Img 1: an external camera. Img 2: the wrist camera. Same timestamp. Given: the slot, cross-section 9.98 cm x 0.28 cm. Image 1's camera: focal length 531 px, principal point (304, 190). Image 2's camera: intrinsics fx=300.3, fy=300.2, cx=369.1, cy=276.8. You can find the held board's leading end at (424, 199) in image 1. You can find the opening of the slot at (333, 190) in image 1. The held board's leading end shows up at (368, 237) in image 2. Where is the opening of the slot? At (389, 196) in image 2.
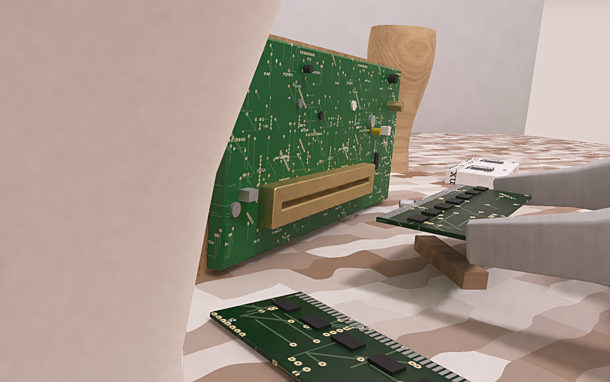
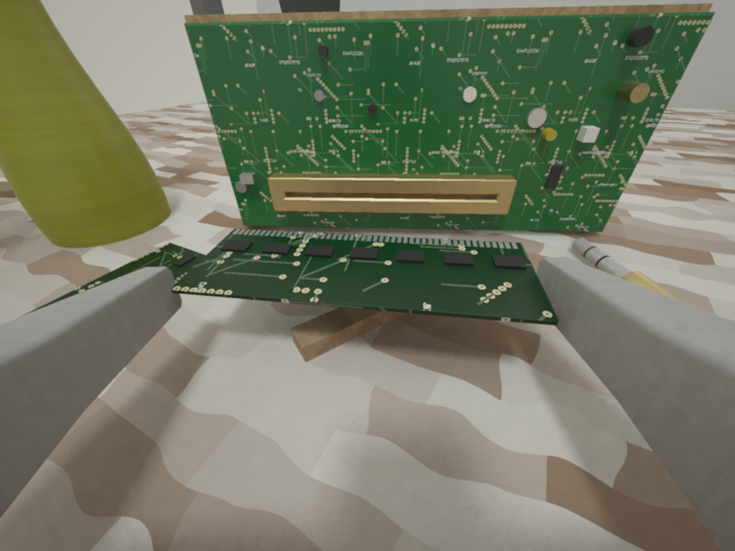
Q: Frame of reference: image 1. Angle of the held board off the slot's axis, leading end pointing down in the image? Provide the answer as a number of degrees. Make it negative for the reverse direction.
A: -1

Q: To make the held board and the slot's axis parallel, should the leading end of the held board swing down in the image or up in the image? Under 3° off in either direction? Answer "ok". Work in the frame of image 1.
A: ok

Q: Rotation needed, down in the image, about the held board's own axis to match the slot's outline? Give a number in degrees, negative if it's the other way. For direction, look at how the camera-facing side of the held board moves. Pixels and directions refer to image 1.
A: -1

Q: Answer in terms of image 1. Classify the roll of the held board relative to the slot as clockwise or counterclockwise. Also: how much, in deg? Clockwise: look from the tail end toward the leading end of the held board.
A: Counterclockwise, 1°

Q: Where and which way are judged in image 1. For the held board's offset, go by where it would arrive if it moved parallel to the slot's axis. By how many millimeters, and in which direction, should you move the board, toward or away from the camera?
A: 7.3 mm away from the camera

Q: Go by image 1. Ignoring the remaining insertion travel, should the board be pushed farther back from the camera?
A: Yes.

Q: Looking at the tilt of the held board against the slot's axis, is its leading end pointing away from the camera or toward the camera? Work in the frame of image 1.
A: Away

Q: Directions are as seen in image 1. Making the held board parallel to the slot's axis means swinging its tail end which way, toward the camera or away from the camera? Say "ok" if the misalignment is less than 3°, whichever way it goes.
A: Away

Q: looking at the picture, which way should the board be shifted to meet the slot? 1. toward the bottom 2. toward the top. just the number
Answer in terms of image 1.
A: 1

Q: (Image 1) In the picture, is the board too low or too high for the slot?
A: It's too high in the picture.
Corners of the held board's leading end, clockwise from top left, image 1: (379, 215), (457, 184), (456, 187), (378, 220)
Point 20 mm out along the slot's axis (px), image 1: (373, 197)
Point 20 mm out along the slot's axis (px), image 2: (388, 215)
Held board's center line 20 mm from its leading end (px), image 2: (357, 271)
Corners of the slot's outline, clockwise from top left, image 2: (287, 192), (494, 195), (493, 200), (288, 198)
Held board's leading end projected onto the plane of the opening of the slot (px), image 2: (374, 188)
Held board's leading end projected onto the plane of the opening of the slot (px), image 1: (328, 184)

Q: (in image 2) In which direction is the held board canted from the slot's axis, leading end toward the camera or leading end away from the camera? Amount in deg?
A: 0°

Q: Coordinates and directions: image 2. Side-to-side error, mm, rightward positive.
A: -6.9 mm
